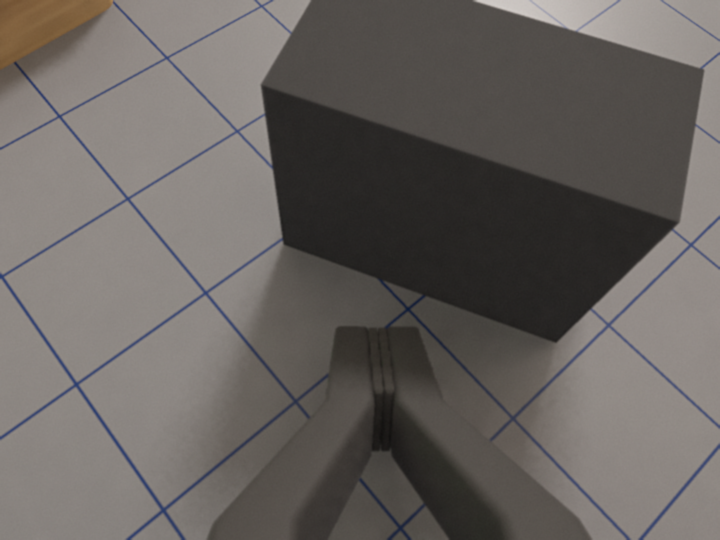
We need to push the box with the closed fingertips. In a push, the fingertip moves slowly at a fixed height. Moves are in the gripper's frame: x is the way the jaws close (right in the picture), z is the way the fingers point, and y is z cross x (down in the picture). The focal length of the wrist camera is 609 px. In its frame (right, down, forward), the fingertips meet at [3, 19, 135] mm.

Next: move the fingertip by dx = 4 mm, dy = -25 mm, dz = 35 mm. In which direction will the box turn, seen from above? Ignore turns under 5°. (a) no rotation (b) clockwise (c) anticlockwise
b

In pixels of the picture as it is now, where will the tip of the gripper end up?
[388, 193]

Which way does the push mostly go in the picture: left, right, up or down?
up

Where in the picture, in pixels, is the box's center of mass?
[457, 172]

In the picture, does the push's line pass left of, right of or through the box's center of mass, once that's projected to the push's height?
Left of it
